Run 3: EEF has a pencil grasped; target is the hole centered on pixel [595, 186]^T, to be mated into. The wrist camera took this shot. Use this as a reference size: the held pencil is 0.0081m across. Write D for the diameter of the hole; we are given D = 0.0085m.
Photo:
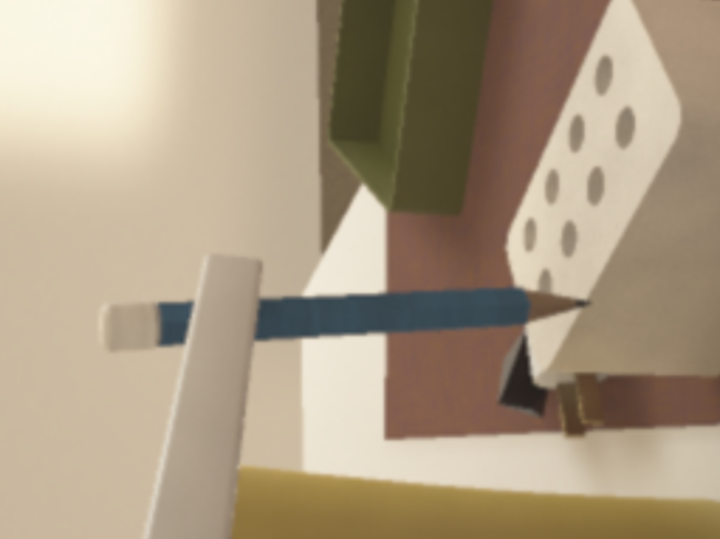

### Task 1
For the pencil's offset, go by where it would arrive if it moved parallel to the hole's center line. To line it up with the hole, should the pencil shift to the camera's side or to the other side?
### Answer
the other side
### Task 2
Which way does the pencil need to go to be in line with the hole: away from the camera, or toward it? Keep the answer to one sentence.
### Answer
It needs to go away from the camera.
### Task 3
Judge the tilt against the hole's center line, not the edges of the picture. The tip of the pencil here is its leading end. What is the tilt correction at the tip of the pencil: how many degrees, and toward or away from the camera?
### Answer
7.7° toward the camera
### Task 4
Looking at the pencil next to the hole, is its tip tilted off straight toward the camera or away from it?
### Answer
Its tip is tilted off away from the camera.
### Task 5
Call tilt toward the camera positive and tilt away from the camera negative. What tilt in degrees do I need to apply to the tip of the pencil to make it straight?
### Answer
+7.7°
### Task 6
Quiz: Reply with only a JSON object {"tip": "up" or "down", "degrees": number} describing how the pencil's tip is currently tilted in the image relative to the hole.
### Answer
{"tip": "up", "degrees": 4.3}
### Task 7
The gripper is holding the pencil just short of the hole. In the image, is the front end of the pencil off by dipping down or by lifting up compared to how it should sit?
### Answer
up
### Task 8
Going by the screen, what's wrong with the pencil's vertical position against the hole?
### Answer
It's low
